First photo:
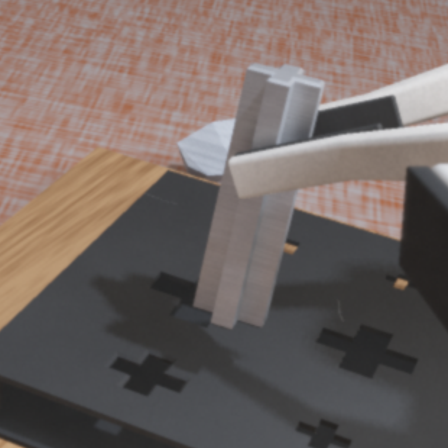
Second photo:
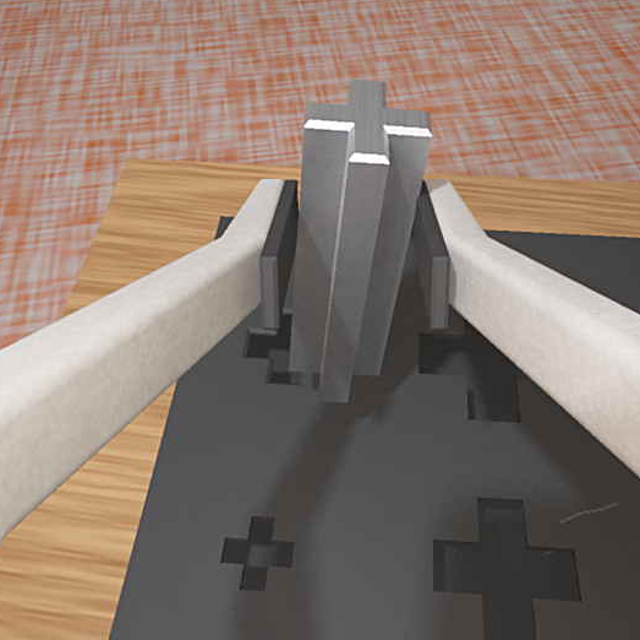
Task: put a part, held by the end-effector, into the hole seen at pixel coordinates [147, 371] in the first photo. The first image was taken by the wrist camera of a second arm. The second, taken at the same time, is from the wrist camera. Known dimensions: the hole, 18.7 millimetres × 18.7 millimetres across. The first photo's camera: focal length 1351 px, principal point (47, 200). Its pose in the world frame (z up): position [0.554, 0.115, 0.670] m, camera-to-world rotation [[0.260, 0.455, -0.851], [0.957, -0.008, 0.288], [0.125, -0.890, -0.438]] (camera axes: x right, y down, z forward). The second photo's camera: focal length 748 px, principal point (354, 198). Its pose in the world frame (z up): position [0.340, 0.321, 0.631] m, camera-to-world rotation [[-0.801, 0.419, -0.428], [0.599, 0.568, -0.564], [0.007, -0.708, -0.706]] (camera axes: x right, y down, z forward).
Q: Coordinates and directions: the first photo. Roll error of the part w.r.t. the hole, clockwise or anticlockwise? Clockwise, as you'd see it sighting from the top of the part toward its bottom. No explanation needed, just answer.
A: anticlockwise
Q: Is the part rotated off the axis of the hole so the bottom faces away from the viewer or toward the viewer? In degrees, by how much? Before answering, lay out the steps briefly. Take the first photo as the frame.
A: Bottom at (229, 315)
50 mm back along its center line: (274, 125)
If it were straight, that would be at (268, 130)
The difference has a component of 6.9 px away from the viewer
At about 1.58 px/mm, that's 6.9 / 1.58 = 4.4 mm
Its top leans asin(4.4 / 50) = 5° that way, so its bottom points toward the viewer
=> toward, 5 deg
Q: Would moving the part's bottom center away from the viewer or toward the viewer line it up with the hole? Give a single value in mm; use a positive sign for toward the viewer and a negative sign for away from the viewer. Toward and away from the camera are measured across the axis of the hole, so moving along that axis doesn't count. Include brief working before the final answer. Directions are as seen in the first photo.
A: The first photo: bottom at (229, 315), hole at (147, 371)
The second photo: bottom at (334, 363), hole at (289, 344)
Let g be the gap along the axis, d the offset away from the first photo's camera, and s the offset to the right in the first photo
s ≈ 16.9 mm
In the first photo it looks 17.5 mm out along the axis: 0.84 g + 0.54 d - 0.02 s = 17.5
In the second photo it looks 8.5 mm across the axis (right is positive): 1.0 d + 0.04 s = 8.5
Solving: g = 16.2 mm, d = 7.8 mm
=> +7.8
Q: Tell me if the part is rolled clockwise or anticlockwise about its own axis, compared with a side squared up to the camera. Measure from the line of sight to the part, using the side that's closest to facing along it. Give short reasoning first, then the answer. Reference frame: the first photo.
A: Across its bottom, its midline runs from (197, 305) to (260, 324)
Square to the camera, that would run from (197, 307) to (261, 323)
So it's rolled about 8° clockwise
=> clockwise
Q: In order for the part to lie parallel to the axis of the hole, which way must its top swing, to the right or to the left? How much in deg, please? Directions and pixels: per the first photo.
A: left, 1 deg
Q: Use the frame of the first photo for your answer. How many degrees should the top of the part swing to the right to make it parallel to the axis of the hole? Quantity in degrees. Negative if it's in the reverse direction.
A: -1
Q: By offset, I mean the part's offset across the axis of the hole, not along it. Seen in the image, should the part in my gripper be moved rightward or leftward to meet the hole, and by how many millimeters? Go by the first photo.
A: Leftward, 16.9 mm
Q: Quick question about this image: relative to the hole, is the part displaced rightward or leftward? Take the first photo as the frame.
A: It's displaced rightward.
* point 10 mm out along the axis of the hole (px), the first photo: (154, 337)
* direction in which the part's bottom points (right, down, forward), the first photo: [-0.16, 0.92, 0.36]
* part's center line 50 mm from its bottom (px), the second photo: (359, 182)
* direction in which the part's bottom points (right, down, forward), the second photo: [-0.10, 0.70, 0.71]
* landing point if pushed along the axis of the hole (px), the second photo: (335, 405)
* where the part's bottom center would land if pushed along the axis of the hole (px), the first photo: (217, 369)
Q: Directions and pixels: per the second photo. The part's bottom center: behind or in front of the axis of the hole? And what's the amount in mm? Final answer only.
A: in front, 16.2 mm
